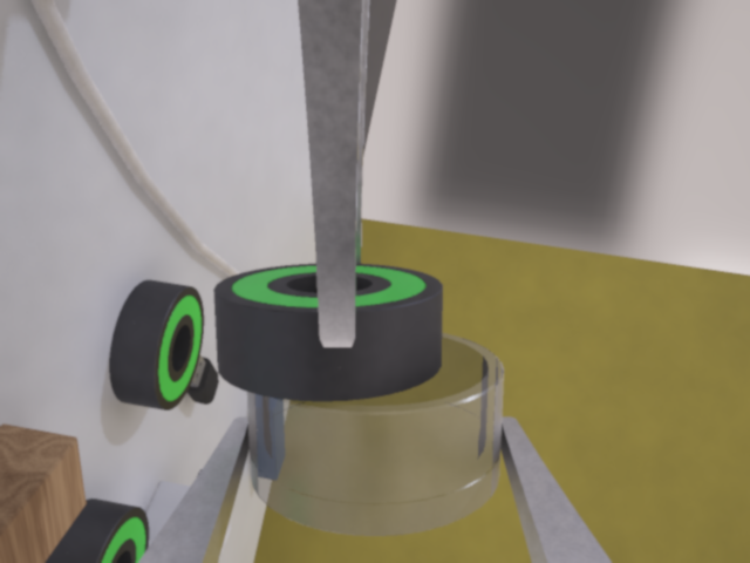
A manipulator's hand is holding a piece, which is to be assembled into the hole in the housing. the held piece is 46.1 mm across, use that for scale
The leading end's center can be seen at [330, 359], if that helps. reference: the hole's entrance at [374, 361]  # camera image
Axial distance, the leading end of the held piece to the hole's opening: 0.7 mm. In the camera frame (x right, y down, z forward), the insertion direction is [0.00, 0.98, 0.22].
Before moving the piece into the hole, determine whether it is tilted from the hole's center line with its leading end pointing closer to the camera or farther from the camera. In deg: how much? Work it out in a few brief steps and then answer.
Leading end at [330, 359]
10 mm back along its center line: [329, 313]
If it were straight, that would be at [329, 313]
The difference has a component of 0.1 px farther from the camera
At about 1.31 px/mm, that's 0.1 / 1.31 = 0.1 mm
Its rear end leans asin(0.1 / 10) = 1° that way, so its leading end points closer to the camera
Answer: Closer, 1 degree

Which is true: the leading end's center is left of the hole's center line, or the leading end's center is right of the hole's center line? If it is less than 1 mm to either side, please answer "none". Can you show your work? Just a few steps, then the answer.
Leading end at [330, 359], hole at [374, 361]
Gap along the axis ≈ 0.7 mm
Pushed straight in, it lands at [330, 363]
Its miss has a component of 44.3 px left
Scale that way ≈ 4.79 px/mm
Offset = 44.3 / 4.79 = 9.2 mm
Answer: Left
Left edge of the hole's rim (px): [262, 362]
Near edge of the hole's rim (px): [379, 405]
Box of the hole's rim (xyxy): [261, 329, 488, 405]
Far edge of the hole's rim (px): [371, 329]
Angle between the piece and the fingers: 1 degree
